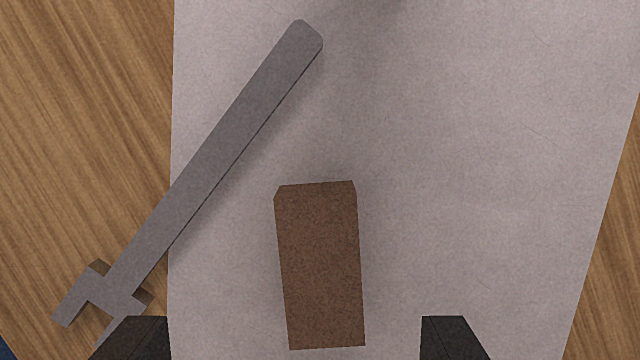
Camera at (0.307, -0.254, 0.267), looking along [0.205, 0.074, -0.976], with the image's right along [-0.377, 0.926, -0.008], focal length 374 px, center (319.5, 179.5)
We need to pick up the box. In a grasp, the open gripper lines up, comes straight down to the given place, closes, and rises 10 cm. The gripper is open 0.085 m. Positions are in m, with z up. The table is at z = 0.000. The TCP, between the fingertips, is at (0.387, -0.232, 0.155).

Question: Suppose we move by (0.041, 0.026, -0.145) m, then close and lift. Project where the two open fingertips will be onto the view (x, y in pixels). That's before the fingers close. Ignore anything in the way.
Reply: (264, 274) and (377, 274)

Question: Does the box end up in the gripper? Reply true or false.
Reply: true

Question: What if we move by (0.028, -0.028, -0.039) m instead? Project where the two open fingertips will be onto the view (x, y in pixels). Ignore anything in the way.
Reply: (126, 316) and (314, 316)

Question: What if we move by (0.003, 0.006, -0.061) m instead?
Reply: (228, 274) and (397, 273)

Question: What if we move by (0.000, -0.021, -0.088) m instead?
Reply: (197, 231) and (347, 230)
